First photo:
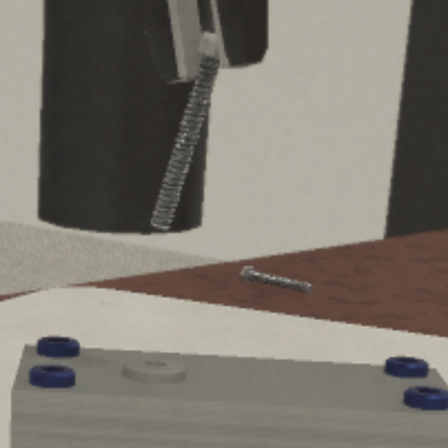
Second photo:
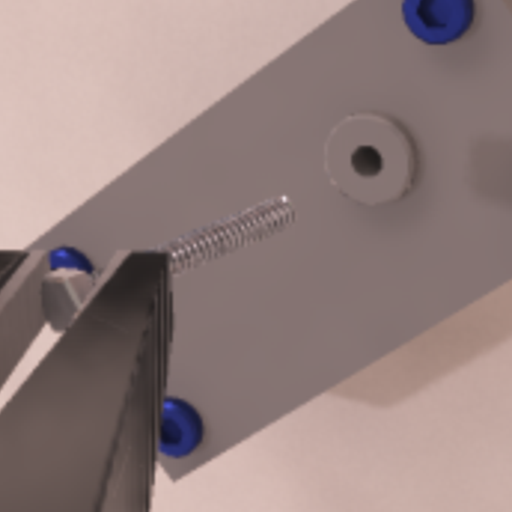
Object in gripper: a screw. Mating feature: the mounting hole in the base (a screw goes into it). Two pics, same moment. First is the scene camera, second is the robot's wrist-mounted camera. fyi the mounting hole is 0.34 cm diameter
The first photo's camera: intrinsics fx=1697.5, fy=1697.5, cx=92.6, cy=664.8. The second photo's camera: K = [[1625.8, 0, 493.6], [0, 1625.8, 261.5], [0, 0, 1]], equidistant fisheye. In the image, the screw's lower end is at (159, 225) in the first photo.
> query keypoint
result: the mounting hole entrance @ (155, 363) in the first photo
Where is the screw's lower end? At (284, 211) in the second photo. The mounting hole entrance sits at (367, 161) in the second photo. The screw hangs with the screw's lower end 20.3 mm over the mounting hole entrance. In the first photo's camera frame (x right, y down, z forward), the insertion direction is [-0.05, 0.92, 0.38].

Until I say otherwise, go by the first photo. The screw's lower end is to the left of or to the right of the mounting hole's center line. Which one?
left
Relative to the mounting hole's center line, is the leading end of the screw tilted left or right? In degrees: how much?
13.4 degrees left
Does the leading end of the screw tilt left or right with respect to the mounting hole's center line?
left
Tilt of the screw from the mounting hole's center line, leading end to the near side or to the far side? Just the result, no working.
far side
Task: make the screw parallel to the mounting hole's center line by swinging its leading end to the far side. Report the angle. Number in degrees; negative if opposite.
-9.5
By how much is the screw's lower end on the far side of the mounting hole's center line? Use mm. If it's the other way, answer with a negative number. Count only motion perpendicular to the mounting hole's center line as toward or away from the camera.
-1.1
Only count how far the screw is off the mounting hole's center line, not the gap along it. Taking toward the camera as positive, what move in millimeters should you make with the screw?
-1.1 mm
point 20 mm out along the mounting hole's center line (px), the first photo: (164, 227)
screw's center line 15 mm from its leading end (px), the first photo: (191, 124)
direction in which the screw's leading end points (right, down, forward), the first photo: [-0.27, 0.81, 0.52]
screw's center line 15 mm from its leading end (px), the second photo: (166, 261)
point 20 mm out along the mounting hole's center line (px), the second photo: (286, 224)
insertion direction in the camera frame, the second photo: [0.28, -0.33, 0.90]
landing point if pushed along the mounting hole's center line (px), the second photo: (366, 149)
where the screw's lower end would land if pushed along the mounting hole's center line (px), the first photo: (150, 365)
